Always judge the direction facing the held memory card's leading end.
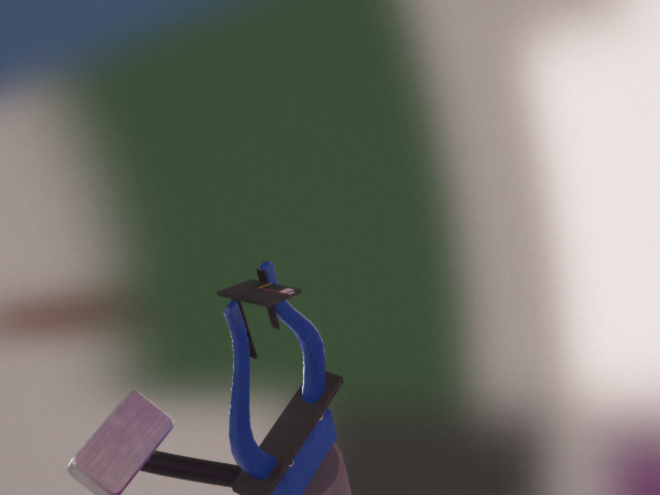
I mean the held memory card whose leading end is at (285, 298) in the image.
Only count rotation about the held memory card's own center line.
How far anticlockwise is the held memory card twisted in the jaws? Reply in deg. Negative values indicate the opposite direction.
-26
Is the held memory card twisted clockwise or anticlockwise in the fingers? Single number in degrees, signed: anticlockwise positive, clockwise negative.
-26
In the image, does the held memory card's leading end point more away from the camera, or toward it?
toward
